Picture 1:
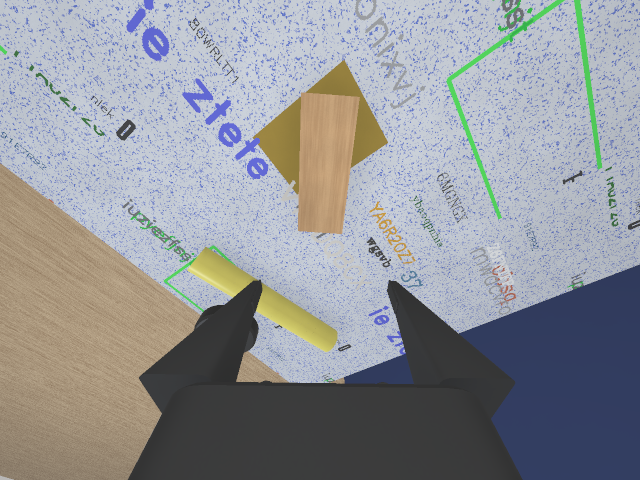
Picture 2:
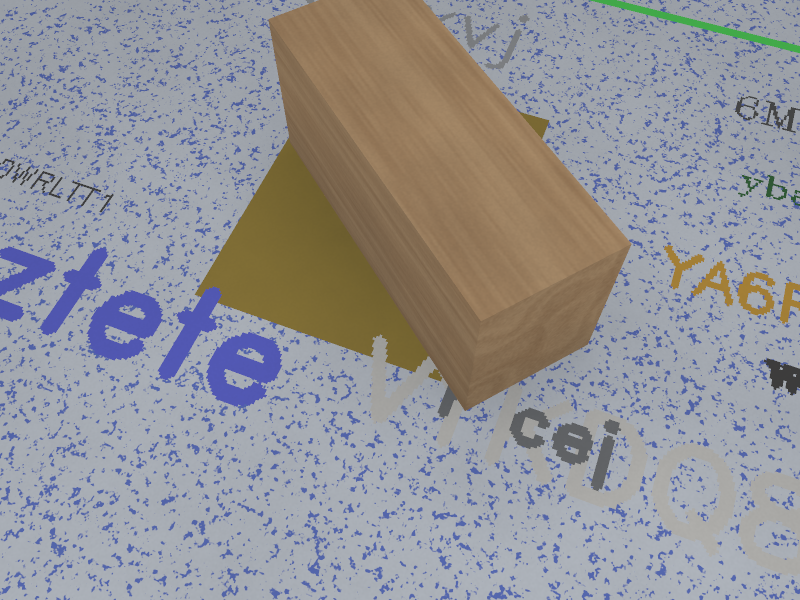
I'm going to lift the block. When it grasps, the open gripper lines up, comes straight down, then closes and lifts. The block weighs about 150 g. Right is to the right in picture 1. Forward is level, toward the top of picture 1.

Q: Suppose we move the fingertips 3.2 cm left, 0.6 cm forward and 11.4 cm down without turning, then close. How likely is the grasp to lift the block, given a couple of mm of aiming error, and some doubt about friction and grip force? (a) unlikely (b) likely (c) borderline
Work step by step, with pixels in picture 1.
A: Open fingertips: (254, 202) and (328, 202)
Their height above the table: 3.2 cm
Way in: a finger hits the block at (329, 214).
Answer: a

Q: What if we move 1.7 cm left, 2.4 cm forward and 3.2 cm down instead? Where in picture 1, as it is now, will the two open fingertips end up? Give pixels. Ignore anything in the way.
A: (242, 222) and (355, 222)

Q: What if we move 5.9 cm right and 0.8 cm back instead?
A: (363, 296) and (487, 297)

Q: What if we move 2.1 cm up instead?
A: (252, 312) and (397, 313)

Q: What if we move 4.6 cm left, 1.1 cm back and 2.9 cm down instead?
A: (207, 268) and (309, 269)

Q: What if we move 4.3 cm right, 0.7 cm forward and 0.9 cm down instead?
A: (336, 266) and (460, 266)

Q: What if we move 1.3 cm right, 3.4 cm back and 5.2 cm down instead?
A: (296, 275) and (383, 275)

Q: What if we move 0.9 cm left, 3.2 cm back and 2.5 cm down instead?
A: (262, 296) and (361, 297)

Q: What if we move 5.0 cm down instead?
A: (276, 240) and (372, 240)
